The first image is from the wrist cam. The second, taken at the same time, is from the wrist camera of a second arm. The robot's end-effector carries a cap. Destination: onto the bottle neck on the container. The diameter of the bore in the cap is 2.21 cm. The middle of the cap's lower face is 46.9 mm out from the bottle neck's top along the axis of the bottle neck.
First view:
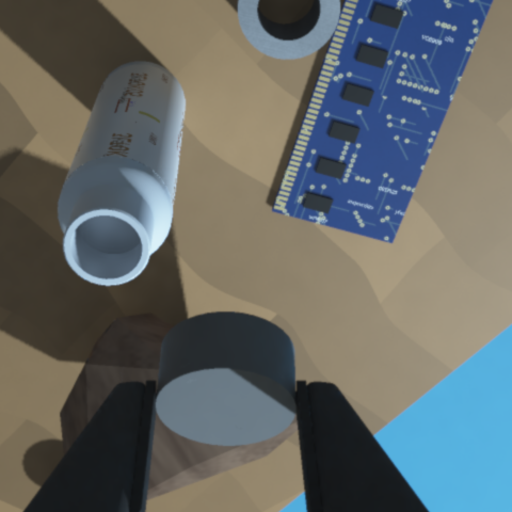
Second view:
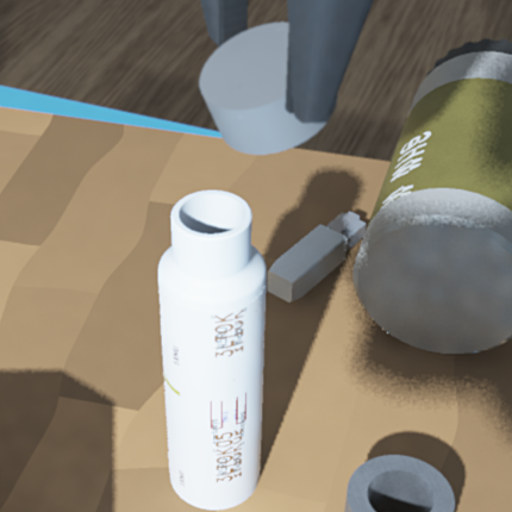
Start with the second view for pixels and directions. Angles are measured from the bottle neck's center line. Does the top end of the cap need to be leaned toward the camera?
No
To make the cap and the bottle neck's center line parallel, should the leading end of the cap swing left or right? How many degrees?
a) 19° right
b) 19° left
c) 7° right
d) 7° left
b
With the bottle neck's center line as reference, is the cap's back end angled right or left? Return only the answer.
Left
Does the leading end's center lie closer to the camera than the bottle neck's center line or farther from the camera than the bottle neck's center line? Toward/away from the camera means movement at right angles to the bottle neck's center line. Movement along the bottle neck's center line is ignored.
Closer
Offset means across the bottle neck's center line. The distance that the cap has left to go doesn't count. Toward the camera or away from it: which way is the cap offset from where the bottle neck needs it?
Toward
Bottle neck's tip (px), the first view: [106, 247]
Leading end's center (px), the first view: [227, 351]
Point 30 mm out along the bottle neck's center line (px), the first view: [90, 313]
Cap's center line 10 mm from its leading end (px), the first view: [226, 395]
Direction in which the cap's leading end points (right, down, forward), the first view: [0.03, -0.71, 0.70]
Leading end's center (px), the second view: [277, 111]
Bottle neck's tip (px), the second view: [211, 213]
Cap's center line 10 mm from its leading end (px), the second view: [263, 76]
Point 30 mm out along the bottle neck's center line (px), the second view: [210, 115]
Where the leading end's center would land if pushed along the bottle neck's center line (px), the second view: [271, 276]
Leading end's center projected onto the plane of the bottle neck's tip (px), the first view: [227, 242]
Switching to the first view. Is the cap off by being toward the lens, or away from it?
Toward the lens, 5.3 mm.
